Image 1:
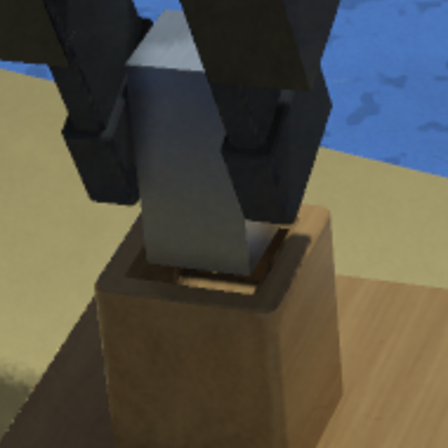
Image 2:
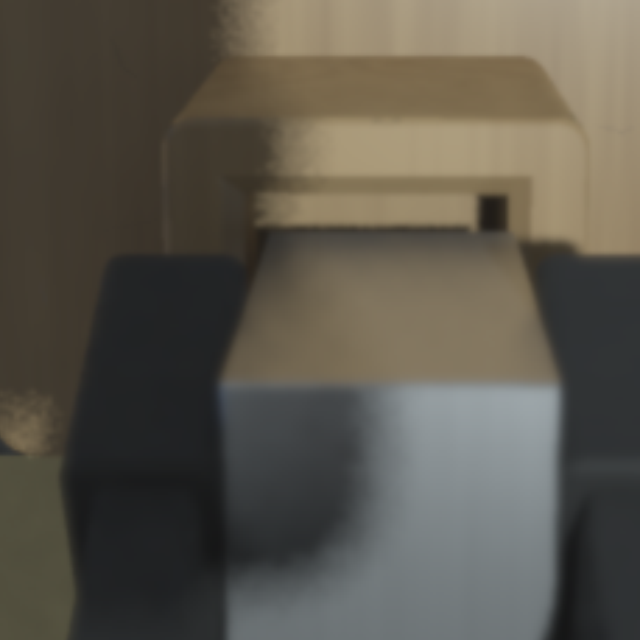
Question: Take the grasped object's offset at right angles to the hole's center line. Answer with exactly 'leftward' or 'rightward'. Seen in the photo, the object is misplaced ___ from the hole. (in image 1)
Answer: rightward
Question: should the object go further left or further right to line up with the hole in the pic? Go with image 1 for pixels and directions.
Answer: further left
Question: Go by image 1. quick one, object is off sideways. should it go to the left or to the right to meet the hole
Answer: to the left
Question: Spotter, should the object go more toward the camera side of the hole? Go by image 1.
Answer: No
